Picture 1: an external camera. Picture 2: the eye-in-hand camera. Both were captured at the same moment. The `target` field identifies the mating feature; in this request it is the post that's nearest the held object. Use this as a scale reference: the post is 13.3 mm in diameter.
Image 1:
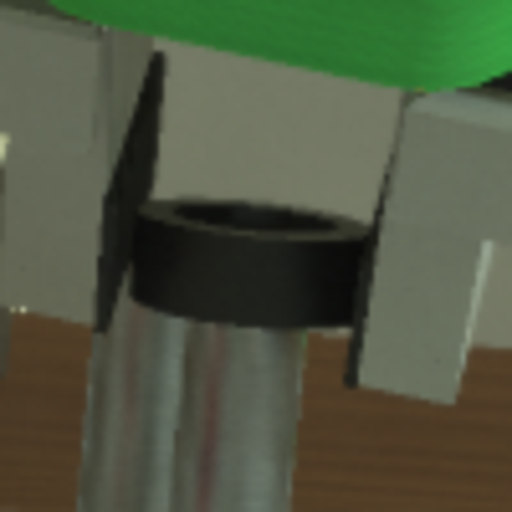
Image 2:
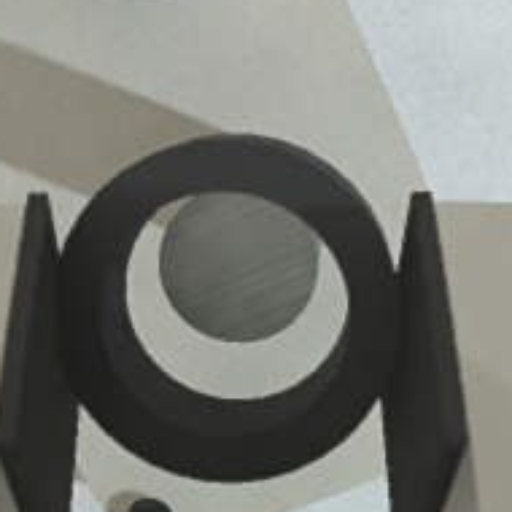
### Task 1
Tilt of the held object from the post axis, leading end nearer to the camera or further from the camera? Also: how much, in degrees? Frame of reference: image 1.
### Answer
0°
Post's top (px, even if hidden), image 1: (247, 316)
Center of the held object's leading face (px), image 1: (246, 307)
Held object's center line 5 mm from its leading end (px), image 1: (250, 262)
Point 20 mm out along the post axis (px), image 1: (265, 135)
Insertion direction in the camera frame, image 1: [-0.10, 0.98, 0.18]
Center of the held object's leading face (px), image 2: (236, 291)
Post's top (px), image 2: (237, 264)
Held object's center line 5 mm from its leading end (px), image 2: (229, 303)
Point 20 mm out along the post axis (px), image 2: (208, 316)
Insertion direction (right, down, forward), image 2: [0.12, -0.26, 0.96]
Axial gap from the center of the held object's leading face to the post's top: 1.3 mm
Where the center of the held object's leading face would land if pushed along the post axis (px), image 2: (237, 288)
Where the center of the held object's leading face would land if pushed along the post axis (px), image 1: (245, 319)
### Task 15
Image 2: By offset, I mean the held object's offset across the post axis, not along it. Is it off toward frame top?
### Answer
No
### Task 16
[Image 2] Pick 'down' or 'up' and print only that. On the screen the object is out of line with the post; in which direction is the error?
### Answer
down
